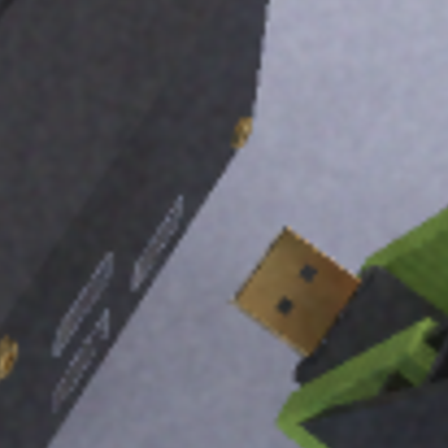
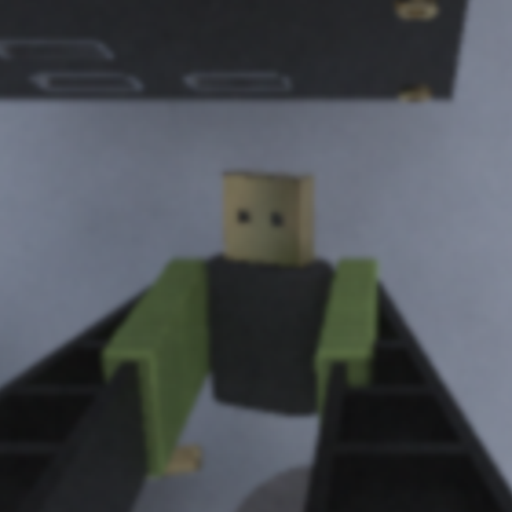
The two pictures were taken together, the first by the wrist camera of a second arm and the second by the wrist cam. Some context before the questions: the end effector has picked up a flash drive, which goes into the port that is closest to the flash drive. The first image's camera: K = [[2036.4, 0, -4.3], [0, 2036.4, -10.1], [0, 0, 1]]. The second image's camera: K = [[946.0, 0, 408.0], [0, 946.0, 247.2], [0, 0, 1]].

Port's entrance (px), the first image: [158, 242]
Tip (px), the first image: [256, 264]
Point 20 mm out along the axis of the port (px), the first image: [299, 308]
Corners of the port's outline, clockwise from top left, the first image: [181, 196], [179, 219], [134, 288], [136, 266]
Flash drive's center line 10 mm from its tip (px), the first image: [320, 311]
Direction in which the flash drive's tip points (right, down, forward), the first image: [-0.80, -0.59, 0.08]
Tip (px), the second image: [268, 173]
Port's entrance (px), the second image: [238, 82]
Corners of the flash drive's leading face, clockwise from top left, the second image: [221, 172], [239, 168], [315, 174], [299, 178]
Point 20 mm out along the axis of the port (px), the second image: [234, 229]
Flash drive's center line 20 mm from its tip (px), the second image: [270, 316]
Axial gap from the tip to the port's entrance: 12.3 mm
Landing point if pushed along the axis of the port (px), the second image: [270, 85]
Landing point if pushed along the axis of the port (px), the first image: [172, 224]
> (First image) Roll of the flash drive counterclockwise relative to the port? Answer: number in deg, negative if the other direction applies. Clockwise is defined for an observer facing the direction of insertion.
22
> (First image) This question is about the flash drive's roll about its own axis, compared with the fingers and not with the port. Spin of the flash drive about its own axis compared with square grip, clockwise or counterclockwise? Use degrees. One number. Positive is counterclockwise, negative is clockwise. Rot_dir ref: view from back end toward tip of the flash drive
22
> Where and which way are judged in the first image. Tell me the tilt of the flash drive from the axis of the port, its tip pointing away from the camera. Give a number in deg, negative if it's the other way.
-17
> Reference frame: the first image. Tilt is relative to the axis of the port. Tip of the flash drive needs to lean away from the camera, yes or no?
Yes
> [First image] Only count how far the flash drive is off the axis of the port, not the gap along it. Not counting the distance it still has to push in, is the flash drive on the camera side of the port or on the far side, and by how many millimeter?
On the far side, 3.2 mm.
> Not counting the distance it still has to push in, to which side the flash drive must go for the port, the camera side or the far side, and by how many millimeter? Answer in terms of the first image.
To the camera side, 3.2 mm.
